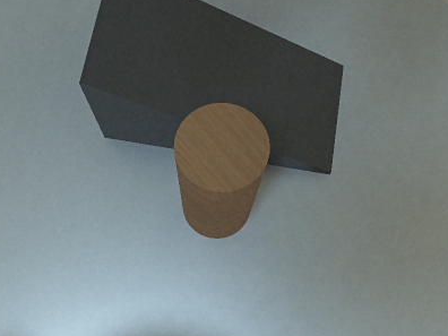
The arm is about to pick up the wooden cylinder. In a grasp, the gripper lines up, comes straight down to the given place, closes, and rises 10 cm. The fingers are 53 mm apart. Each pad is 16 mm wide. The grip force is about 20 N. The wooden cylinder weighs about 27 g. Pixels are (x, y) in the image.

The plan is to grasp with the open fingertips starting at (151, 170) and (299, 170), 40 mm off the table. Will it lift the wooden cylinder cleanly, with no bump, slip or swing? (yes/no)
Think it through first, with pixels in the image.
Way in: clear.
The fingers overlap it by 24 mm from their tips.
Width at the pads: 29 mm
Once gripped, the pads press on it head-on.
Weight: about 27 g
Center of mass: (218, 180), 1 mm horizontally from the middle of where it's gripped
The pads can hold that.
Answer: yes
